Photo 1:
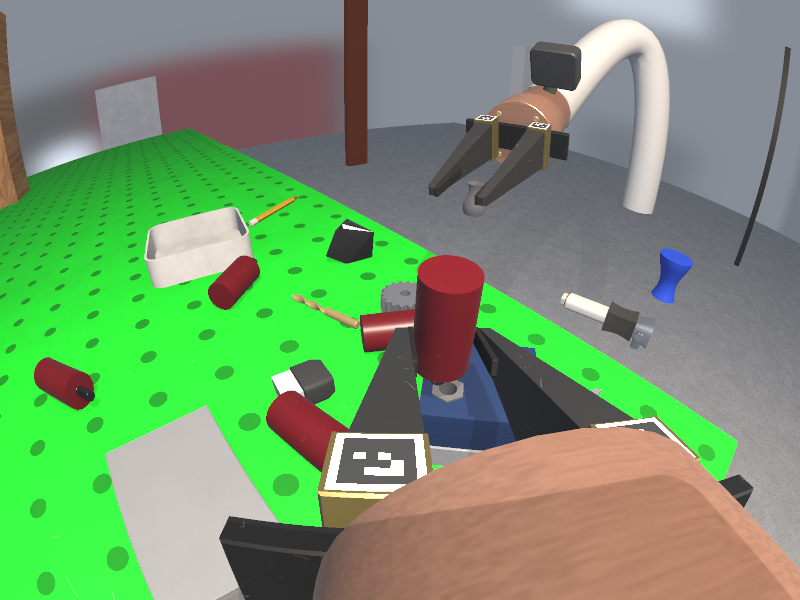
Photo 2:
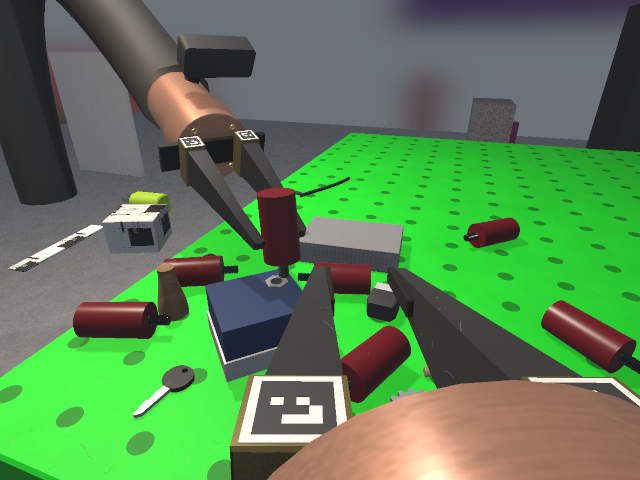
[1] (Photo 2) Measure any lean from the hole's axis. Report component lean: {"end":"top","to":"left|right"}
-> {"end":"top","to":"left"}

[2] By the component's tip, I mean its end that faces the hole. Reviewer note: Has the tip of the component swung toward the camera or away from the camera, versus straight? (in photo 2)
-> The tip has swung 5° toward the camera.

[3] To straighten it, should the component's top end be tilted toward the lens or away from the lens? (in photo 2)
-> Toward the lens, 5 degrees.

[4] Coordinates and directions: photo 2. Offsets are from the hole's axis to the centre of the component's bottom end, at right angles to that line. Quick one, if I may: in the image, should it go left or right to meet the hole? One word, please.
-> left

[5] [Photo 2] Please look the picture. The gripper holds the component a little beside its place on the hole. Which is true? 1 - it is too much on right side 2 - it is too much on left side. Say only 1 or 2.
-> 1
